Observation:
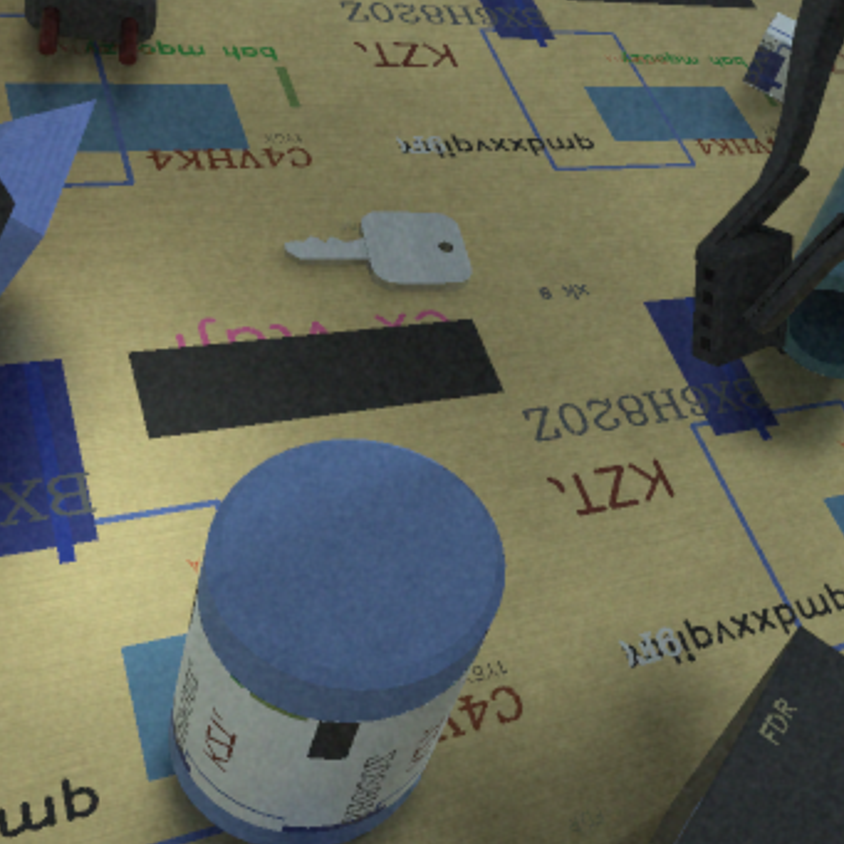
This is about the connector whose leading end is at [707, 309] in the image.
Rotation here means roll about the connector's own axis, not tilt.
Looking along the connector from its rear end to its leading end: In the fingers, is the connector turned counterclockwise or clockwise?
Clockwise
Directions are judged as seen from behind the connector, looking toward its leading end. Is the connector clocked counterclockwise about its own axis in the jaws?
No
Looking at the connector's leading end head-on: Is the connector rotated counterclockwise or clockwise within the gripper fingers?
Counterclockwise
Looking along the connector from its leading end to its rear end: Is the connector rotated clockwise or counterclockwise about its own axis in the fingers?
Counterclockwise
